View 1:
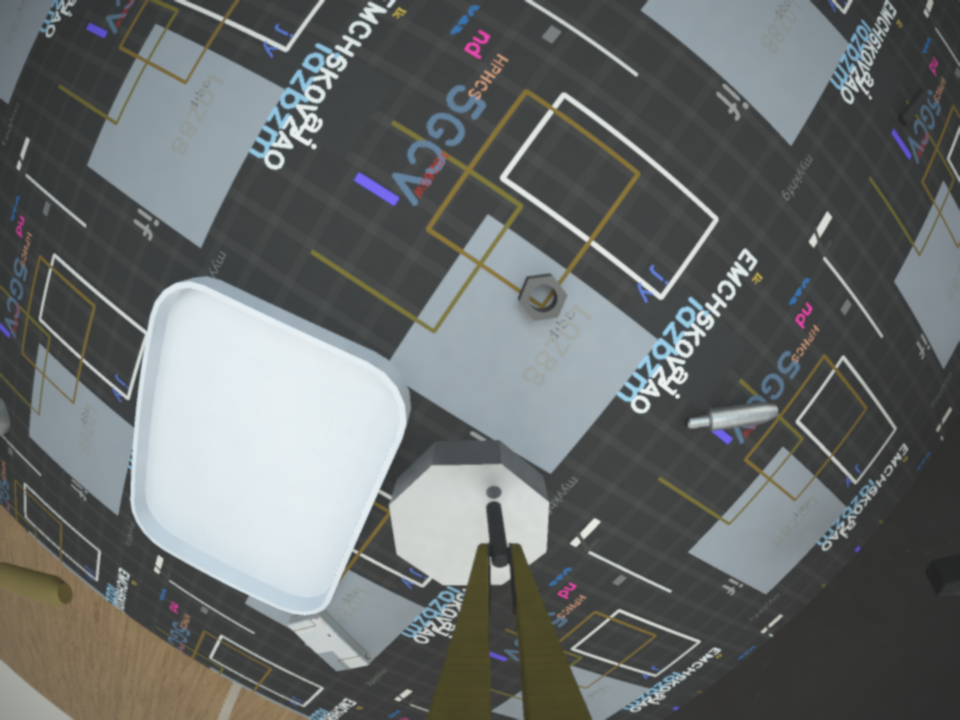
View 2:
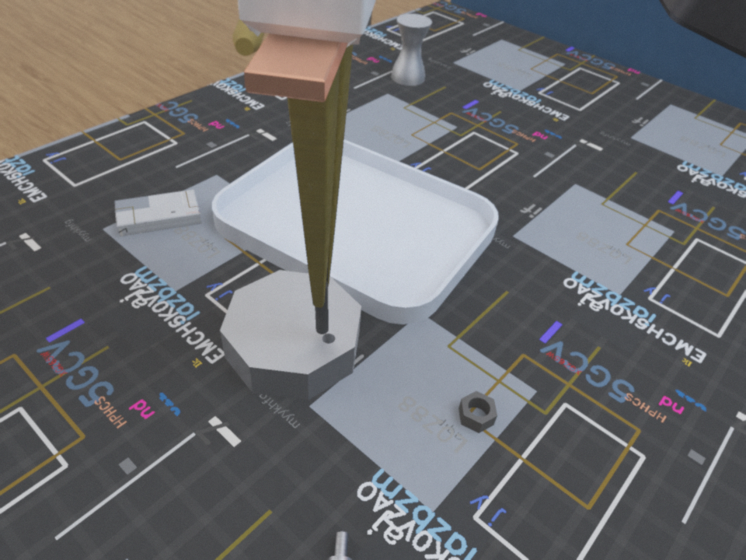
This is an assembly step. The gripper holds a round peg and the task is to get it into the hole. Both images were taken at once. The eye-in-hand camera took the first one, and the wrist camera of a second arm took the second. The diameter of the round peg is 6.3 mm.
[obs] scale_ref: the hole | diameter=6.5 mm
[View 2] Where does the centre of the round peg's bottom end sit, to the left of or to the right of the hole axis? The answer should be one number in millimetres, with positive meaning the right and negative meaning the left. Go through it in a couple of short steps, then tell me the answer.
Tip at (322, 330), hole at (328, 338)
Gap along the axis ≈ 5.1 mm
Pushed straight in, it lands at (322, 337)
Its miss has a component of 6.5 px to the left
Scale that way ≈ 2.05 px/mm
Offset = 6.5 / 2.05 = 3.2 mm
So: -3.2
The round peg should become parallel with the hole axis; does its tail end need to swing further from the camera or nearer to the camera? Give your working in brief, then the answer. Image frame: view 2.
If it were straight, the round peg would be seen about 41° from end-on
It's seen about 38° from end-on
Its tail end leans 41 - 38 = 3° nearer to the camera, so its tip points further from the camera
So: further
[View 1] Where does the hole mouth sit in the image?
(493, 492)
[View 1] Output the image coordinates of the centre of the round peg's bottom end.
(493, 506)
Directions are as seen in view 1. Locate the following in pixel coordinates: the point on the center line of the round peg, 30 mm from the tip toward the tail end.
(499, 556)
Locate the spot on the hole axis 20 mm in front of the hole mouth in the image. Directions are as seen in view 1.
(495, 522)
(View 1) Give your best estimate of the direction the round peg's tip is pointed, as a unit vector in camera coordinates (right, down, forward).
[-0.05, -0.32, 0.95]
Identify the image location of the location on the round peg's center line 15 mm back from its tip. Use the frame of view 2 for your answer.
(321, 310)
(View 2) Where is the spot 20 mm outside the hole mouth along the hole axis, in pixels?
(329, 310)
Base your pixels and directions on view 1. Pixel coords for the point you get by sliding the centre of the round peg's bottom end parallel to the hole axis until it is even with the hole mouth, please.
(493, 498)
